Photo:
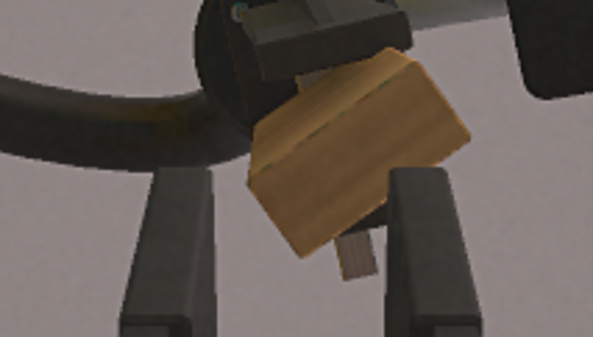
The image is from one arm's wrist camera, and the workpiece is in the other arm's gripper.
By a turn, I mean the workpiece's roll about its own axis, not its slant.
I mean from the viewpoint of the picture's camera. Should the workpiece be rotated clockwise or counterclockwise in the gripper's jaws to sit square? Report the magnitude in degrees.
22° clockwise
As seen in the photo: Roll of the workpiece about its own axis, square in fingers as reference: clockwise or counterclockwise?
Counterclockwise
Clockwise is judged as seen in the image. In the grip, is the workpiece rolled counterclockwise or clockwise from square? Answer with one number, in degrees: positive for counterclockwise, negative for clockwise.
22
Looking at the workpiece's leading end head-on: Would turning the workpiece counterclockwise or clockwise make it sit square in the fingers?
Clockwise
